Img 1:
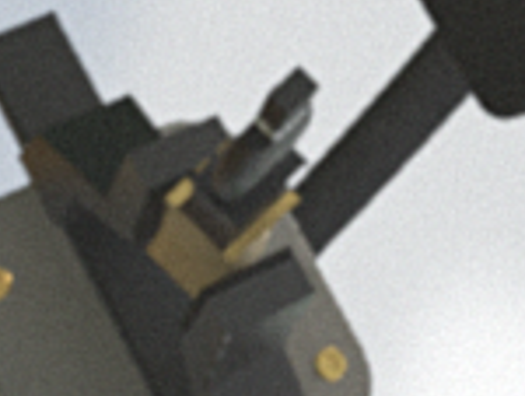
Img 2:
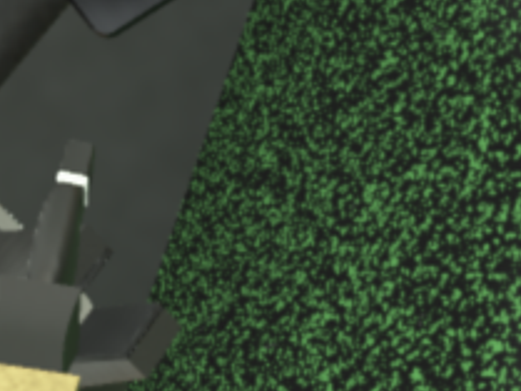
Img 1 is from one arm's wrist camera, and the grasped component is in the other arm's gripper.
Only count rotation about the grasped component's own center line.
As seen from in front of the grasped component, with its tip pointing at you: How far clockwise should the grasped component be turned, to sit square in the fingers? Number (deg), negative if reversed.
+17.1

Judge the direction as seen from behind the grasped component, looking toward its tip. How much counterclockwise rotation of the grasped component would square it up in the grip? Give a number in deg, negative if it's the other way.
+17.1

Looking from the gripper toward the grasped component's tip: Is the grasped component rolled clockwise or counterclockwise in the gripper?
Clockwise

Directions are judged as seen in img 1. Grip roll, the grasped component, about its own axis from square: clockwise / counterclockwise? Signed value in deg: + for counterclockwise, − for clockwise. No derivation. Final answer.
+17.1
